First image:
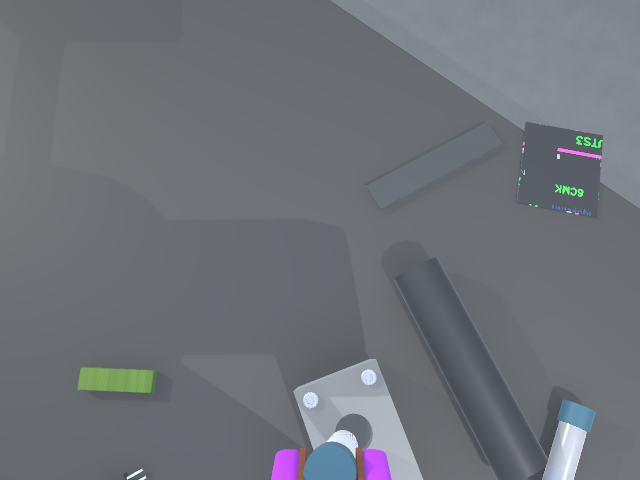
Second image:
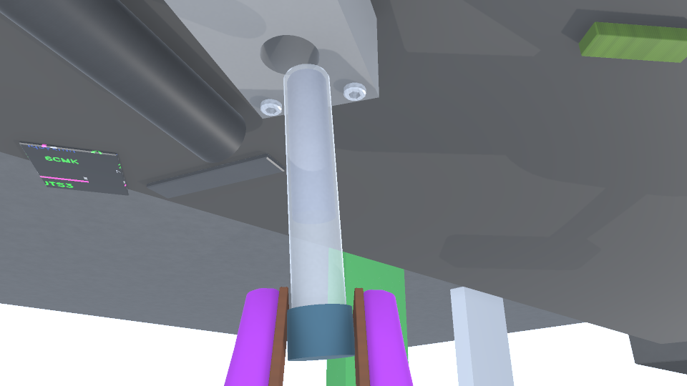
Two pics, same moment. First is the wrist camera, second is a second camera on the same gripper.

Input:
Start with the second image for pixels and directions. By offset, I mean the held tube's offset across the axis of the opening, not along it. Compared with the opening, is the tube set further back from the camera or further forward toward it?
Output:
Further forward

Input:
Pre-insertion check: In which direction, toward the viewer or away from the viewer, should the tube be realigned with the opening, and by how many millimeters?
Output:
Away from the viewer, 3 mm

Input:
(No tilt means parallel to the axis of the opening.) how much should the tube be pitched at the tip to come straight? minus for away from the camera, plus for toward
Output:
-3°

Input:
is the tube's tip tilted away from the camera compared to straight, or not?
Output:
no

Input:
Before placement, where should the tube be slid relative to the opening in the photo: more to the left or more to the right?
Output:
It should be slid more to the left.

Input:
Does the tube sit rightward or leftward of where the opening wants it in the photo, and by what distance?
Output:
Rightward, 4 mm

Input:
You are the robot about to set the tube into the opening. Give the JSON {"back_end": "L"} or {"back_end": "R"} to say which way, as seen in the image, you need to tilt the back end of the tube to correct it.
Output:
{"back_end": "L"}

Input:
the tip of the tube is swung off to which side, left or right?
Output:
left
